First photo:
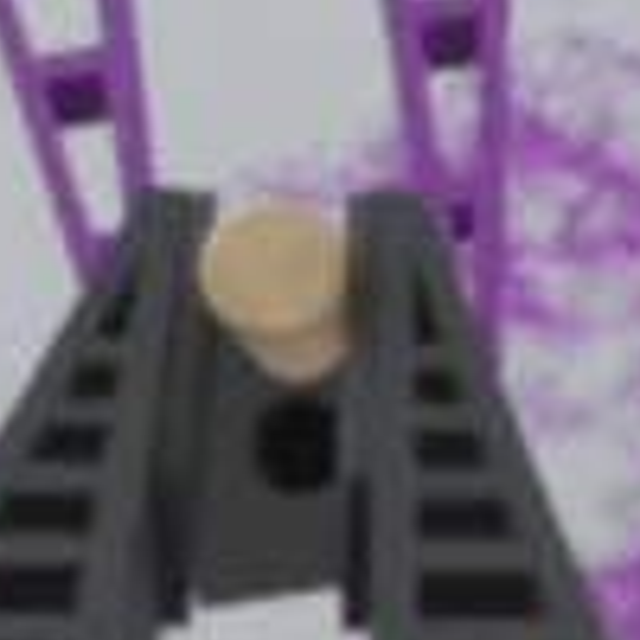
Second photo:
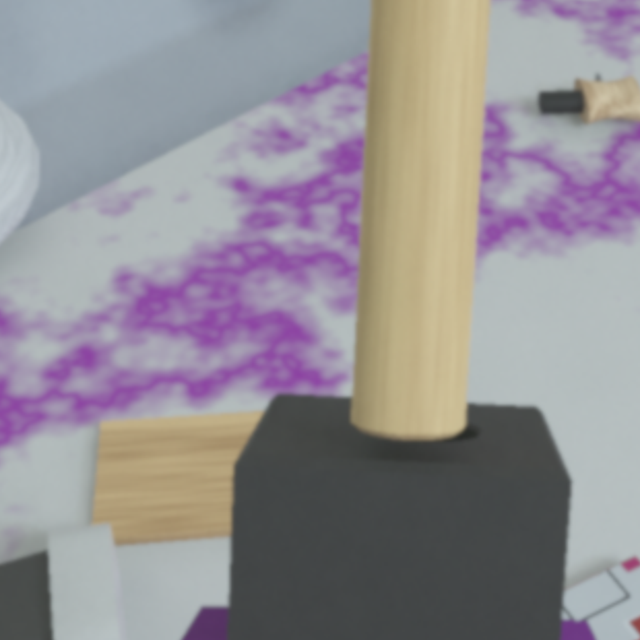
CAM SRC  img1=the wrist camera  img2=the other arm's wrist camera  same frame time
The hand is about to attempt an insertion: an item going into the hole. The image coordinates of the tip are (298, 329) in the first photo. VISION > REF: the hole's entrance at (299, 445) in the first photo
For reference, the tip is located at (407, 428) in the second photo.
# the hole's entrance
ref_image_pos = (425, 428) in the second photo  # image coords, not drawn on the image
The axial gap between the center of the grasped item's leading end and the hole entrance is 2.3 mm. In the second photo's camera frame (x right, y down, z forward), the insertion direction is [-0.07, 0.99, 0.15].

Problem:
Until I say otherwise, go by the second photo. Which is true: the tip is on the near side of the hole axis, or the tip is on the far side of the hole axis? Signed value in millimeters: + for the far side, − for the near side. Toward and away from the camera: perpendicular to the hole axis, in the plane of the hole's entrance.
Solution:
-10.8
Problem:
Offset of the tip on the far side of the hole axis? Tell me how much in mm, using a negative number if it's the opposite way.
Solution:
-10.8
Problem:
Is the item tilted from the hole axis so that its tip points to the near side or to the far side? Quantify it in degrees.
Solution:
Near side, 0.1°
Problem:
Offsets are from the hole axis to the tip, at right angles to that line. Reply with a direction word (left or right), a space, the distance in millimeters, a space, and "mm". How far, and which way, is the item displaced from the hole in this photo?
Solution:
left 1.6 mm
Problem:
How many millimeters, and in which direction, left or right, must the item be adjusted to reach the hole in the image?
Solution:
1.6 mm, right
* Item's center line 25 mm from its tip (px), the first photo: (291, 312)
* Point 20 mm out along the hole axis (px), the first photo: (293, 442)
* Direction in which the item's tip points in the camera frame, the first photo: [-0.01, 0.05, 1.00]
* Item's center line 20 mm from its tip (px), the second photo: (420, 190)
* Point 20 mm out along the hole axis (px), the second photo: (437, 212)
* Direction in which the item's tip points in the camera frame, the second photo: [-0.07, 0.99, 0.15]
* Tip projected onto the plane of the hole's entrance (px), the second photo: (406, 455)
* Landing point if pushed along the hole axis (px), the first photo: (299, 331)
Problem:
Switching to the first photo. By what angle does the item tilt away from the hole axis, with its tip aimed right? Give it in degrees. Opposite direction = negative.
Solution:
-0.1
